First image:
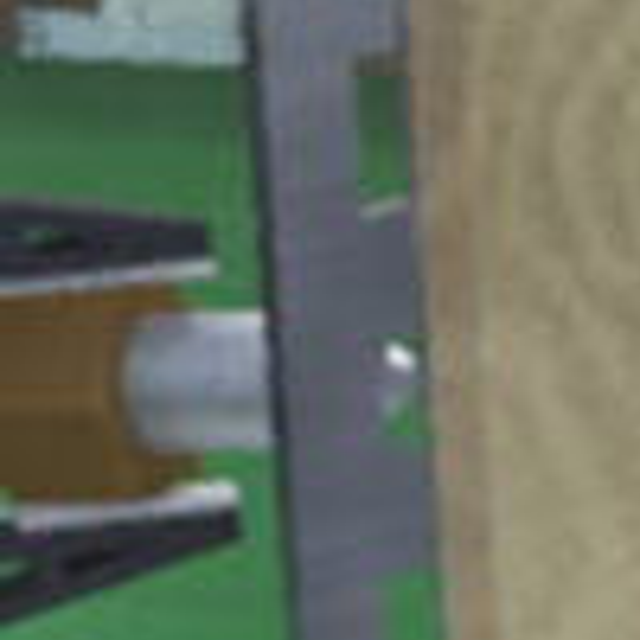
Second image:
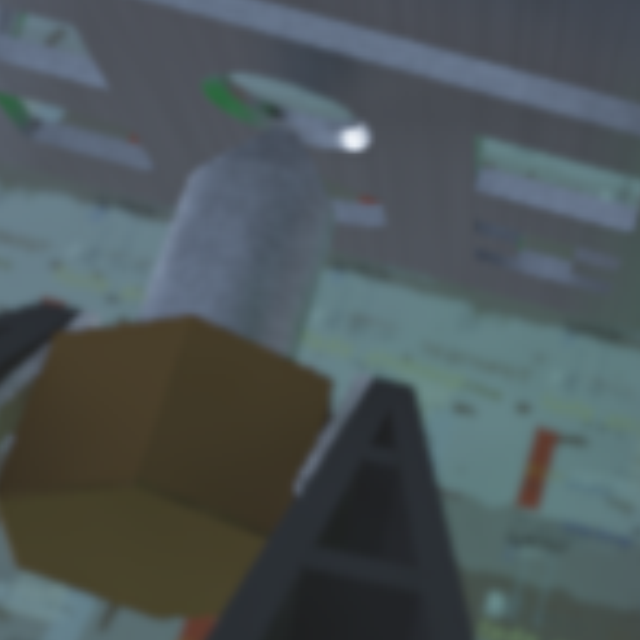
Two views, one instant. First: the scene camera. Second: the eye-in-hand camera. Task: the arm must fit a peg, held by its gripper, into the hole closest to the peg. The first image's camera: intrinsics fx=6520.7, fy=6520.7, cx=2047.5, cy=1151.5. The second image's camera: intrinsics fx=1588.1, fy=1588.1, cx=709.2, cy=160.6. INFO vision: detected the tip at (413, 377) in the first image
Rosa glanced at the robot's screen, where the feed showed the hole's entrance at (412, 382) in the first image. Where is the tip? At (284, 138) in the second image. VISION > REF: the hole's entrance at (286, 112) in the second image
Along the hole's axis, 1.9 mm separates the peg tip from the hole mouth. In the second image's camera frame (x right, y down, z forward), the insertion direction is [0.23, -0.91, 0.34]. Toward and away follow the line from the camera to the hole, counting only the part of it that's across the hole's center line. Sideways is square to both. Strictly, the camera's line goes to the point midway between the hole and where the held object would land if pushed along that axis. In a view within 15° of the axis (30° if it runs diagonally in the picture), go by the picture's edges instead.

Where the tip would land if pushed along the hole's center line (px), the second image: (290, 120)
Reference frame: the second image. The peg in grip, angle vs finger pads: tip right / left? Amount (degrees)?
Left, 3°
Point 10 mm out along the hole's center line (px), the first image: (341, 369)
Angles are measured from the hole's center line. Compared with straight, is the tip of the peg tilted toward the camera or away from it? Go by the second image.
The tip is tilted 21° away from the camera.
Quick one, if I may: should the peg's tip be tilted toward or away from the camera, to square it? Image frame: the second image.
Toward
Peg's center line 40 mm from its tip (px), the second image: (162, 510)
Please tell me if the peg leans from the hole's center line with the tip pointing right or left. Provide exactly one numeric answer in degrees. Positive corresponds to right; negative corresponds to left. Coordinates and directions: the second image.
-1
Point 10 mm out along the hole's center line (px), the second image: (252, 207)
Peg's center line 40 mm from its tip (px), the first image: (59, 386)
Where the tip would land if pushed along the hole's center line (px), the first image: (427, 380)
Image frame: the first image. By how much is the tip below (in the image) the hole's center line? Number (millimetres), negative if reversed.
-0.5
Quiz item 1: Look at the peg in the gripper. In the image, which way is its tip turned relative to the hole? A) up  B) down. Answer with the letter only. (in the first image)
A
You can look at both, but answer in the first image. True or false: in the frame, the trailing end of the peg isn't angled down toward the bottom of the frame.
False
